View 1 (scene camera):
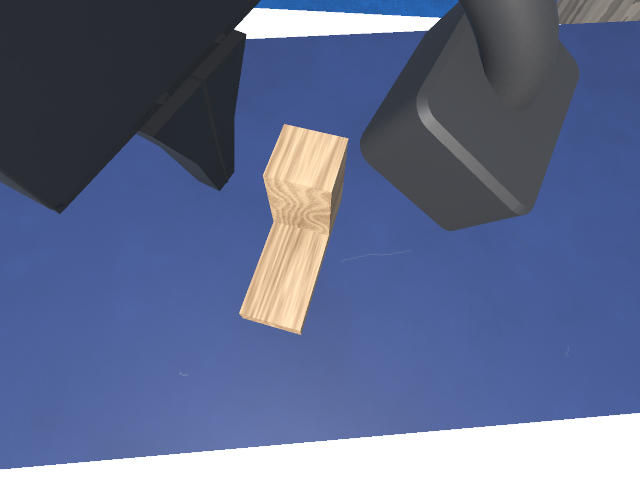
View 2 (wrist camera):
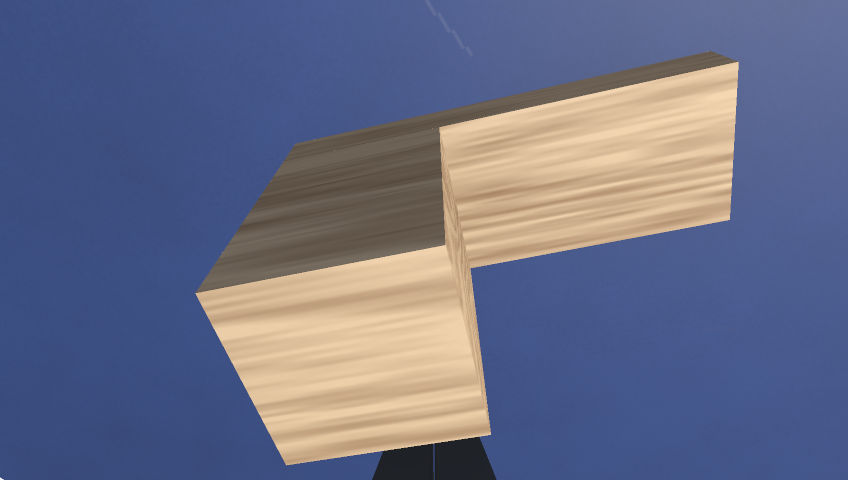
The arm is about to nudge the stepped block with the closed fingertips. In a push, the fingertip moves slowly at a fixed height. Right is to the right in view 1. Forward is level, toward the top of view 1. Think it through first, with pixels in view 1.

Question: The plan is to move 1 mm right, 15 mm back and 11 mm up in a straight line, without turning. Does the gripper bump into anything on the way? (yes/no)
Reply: Path of the gripper's tip: [217, 177] to [209, 190]
Height above the table: 13 mm to 24 mm
Nothing is in the way.
Answer: no
